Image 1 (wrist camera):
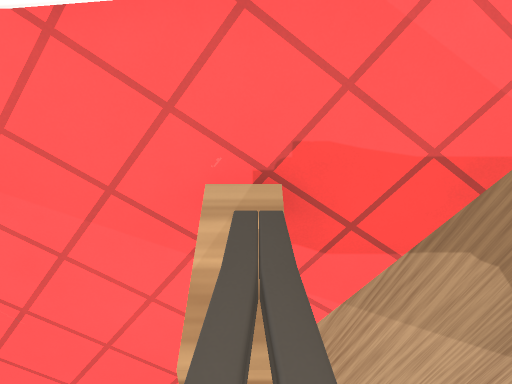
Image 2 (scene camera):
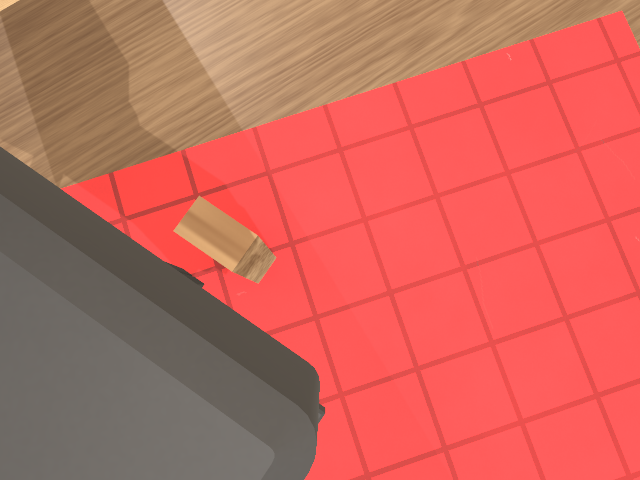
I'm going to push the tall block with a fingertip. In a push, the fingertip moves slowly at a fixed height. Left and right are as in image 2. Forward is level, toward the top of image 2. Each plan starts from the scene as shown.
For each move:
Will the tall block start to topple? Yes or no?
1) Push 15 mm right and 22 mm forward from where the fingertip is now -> Yes
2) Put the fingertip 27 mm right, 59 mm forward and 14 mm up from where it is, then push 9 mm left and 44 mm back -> Yes
